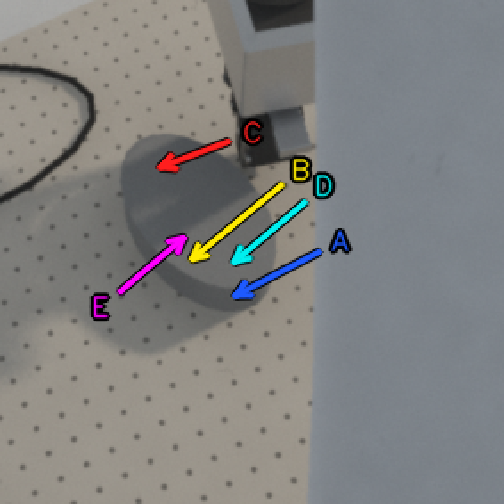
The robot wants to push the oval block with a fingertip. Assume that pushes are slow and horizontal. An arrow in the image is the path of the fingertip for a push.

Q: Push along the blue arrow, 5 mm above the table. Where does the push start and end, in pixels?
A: From (319, 252) to (235, 295)

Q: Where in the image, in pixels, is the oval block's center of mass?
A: (196, 221)

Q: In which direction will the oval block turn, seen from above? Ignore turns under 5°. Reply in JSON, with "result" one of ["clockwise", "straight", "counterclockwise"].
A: {"result": "clockwise"}
